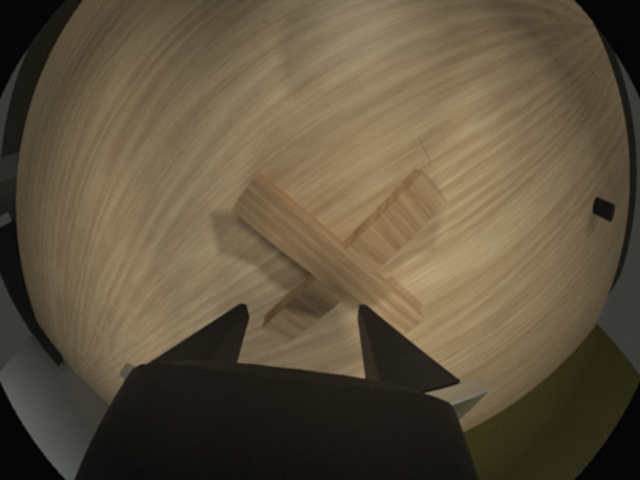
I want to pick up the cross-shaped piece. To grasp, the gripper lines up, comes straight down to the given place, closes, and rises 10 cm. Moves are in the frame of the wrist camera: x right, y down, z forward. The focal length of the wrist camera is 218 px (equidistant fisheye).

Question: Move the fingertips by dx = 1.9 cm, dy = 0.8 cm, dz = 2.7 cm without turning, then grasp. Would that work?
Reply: No
